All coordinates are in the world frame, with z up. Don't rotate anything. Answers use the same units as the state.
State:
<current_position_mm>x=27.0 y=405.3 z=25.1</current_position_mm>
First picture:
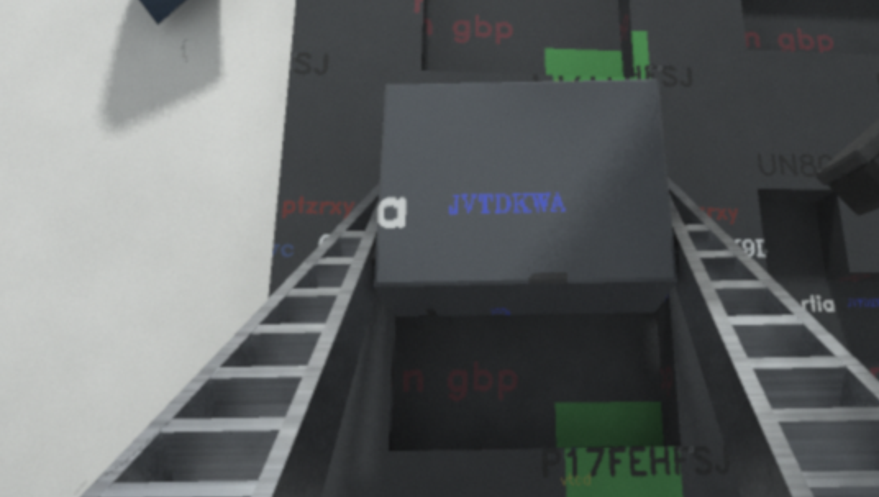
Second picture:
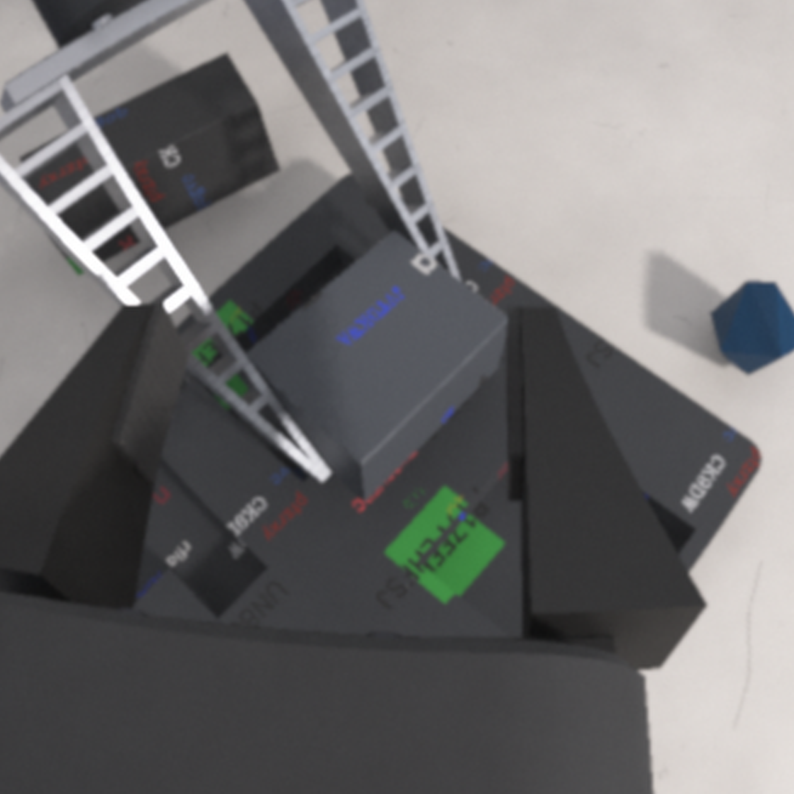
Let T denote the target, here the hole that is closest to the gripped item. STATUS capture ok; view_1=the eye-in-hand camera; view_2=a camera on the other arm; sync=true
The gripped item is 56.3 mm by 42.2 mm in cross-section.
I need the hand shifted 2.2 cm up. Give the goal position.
x=27.0 y=405.3 z=47.1
